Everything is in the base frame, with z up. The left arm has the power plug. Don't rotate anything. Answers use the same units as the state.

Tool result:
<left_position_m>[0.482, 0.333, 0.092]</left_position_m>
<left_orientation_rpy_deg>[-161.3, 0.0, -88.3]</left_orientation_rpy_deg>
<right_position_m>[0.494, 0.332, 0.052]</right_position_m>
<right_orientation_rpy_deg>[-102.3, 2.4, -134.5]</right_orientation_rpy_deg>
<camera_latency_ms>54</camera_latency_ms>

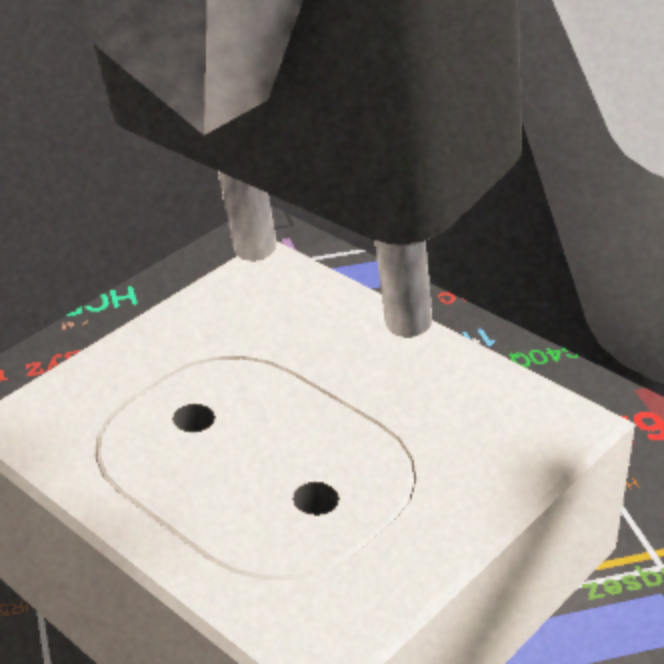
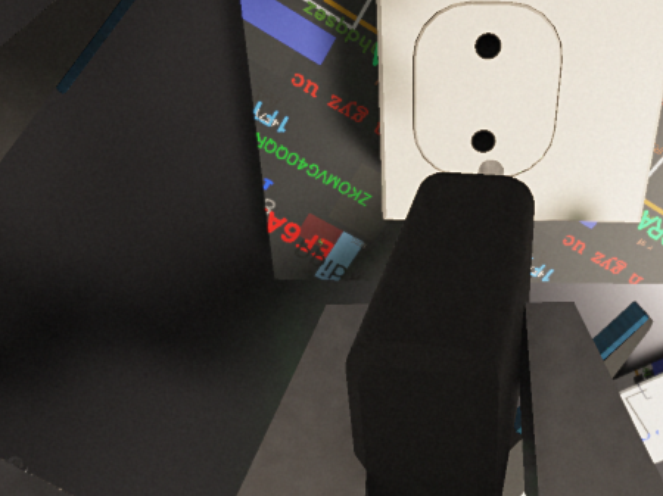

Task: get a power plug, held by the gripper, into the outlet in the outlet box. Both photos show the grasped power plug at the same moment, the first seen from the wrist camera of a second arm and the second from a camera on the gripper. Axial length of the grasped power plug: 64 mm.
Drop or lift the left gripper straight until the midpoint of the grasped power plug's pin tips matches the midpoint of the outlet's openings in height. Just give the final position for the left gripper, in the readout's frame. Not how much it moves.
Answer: [0.482, 0.333, 0.063]

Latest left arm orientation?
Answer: [-161.3, 0.0, -88.3]

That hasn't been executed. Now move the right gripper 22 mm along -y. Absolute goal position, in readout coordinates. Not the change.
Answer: [0.494, 0.310, 0.052]
